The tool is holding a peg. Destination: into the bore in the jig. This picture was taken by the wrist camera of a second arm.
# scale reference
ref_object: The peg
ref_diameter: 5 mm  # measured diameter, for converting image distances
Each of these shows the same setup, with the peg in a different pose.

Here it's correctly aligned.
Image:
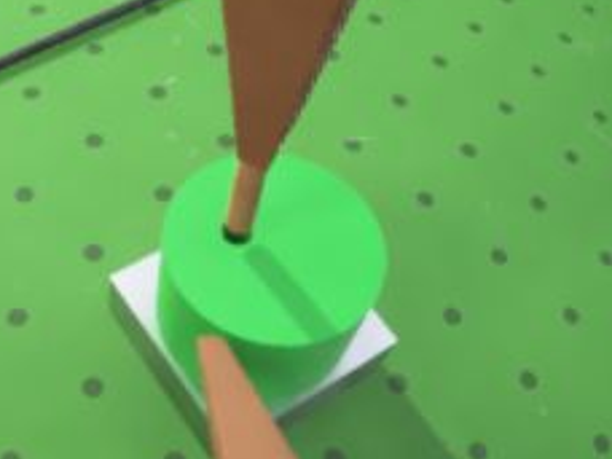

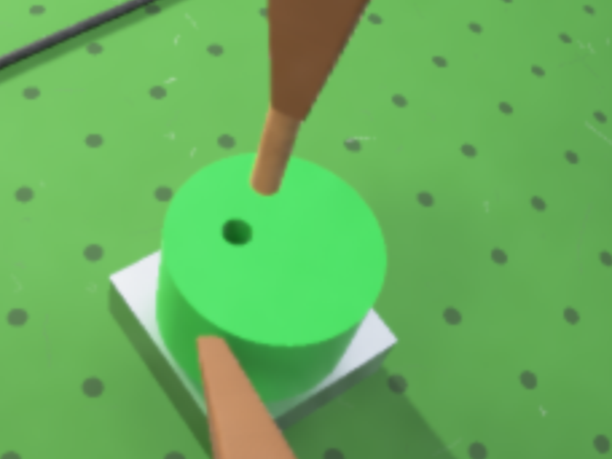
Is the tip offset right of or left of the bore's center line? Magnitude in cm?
Right, 0.26 cm

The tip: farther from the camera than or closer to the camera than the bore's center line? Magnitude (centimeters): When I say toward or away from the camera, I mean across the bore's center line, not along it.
Closer, 0.02 cm
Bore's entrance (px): [237, 232]
